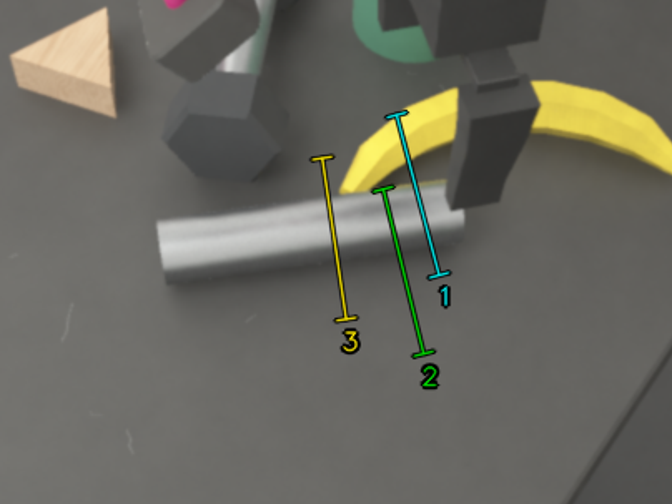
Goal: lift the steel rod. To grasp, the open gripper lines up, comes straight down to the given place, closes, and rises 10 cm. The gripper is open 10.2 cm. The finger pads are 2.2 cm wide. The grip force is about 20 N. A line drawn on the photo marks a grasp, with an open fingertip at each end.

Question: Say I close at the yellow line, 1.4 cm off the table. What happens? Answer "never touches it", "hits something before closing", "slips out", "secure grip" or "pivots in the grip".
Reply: secure grip
